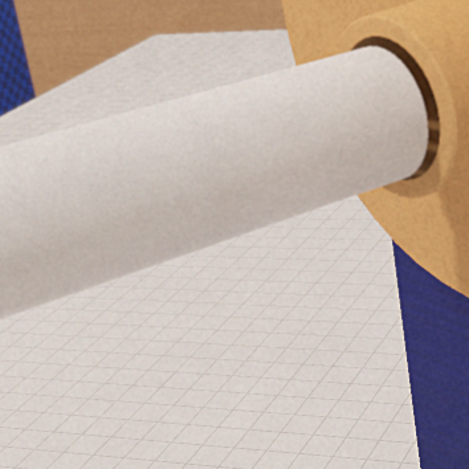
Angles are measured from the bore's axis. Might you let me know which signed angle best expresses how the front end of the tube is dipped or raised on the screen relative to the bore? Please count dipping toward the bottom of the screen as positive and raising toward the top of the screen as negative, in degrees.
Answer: +2°
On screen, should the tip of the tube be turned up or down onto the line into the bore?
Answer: up
